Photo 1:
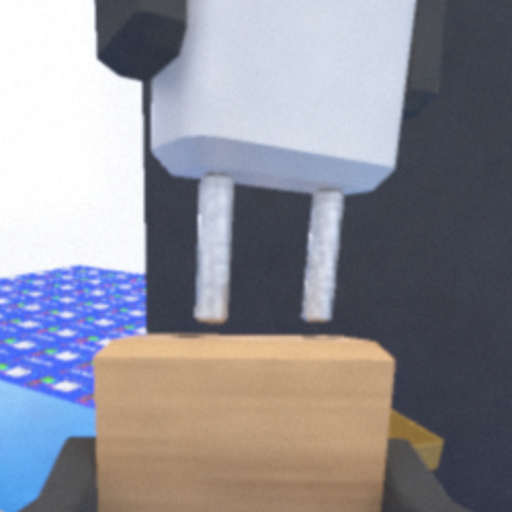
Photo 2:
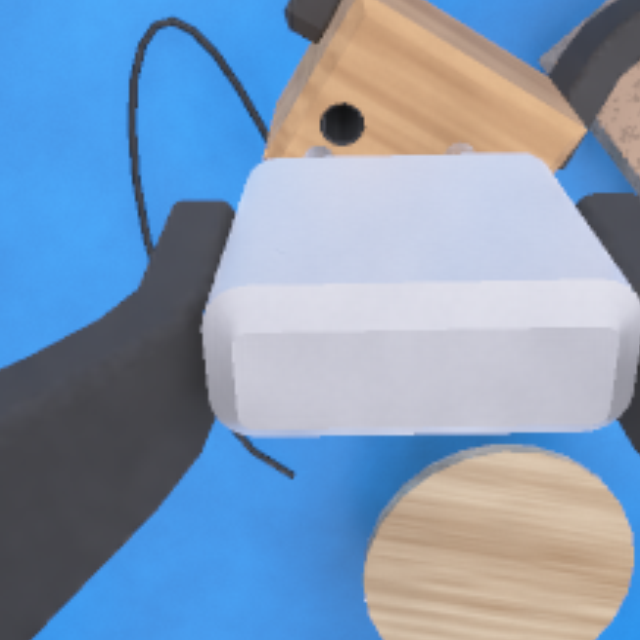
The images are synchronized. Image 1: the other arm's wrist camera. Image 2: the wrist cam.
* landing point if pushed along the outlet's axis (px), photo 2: [388, 152]

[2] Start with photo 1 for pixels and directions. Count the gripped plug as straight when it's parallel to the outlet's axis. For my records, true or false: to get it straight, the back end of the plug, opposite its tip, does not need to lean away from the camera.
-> False

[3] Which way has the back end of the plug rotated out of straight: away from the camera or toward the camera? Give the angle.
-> Toward the camera, 3°
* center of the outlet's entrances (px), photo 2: [401, 158]
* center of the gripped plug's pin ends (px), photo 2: [389, 158]
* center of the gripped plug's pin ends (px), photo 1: [266, 321]
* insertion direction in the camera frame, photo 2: [0.01, -0.49, 0.87]

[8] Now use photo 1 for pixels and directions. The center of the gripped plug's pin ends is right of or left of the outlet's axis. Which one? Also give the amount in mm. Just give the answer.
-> right, 2.0 mm
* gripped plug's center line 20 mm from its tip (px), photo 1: [277, 170]
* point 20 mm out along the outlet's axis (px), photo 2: [410, 219]
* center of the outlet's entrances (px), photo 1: [252, 337]
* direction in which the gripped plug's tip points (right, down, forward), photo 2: [0.01, -0.43, 0.90]
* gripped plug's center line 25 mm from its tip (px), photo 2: [400, 228]

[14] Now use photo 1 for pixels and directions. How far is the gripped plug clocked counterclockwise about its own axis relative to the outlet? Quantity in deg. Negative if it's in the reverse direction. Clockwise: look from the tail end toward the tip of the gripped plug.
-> 32
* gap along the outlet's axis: 2.3 mm

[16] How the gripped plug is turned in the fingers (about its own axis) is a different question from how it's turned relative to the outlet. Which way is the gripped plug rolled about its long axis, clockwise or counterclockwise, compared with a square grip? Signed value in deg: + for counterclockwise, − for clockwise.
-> 0
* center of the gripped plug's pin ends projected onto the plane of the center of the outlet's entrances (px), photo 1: [265, 337]
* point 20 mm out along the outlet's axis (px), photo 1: [257, 189]

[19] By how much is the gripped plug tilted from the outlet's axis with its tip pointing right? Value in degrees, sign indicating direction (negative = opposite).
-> -2

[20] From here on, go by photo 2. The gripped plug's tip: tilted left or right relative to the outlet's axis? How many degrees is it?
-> left, 1°

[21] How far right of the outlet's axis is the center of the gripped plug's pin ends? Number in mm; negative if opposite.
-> -1.6

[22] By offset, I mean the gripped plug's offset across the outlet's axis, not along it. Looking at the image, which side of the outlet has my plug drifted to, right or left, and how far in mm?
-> Left, 1.6 mm
